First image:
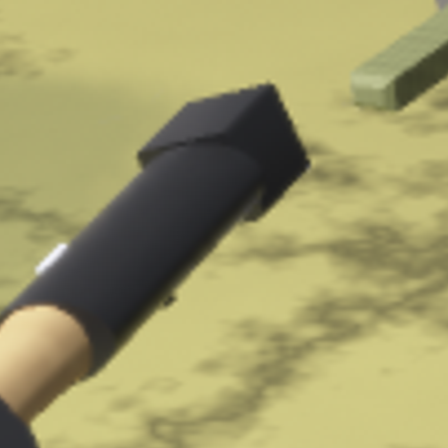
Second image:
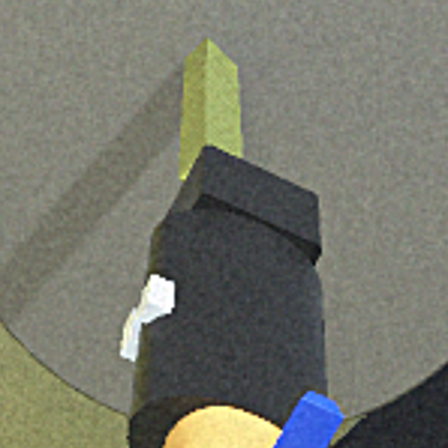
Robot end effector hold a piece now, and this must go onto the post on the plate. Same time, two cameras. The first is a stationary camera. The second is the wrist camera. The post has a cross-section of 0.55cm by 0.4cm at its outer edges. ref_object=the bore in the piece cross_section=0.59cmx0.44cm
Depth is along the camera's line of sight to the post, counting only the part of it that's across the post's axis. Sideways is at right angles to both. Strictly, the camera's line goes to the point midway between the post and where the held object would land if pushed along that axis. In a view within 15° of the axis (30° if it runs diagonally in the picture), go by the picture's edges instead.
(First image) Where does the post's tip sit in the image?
(368, 95)

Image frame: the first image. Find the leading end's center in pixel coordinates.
(248, 133)

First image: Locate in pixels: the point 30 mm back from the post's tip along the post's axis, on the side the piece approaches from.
(228, 193)

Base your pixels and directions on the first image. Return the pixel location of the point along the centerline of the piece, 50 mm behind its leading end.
(27, 366)

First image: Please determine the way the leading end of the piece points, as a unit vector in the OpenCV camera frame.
[0.50, -0.42, 0.76]

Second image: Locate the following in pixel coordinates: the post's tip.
(211, 185)

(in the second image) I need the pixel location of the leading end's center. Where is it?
(238, 214)

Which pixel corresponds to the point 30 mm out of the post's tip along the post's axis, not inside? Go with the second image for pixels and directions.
(211, 272)

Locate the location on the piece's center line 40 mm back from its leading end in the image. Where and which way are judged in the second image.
(231, 424)

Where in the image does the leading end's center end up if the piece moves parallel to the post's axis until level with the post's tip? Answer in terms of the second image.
(235, 151)

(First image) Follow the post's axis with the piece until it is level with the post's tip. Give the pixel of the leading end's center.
(359, 57)

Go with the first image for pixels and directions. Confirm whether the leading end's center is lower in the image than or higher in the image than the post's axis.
higher

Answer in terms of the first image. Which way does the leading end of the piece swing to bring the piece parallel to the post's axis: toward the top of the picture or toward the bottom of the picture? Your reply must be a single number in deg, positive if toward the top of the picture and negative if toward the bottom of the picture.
-7

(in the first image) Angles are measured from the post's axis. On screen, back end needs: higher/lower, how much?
Higher, 7°

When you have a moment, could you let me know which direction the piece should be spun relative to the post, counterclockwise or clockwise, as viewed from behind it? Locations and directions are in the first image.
Clockwise

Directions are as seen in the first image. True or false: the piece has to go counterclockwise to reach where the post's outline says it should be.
False.

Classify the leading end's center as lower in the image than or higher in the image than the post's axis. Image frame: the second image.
higher

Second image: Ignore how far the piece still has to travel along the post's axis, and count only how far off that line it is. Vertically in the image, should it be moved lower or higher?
Lower
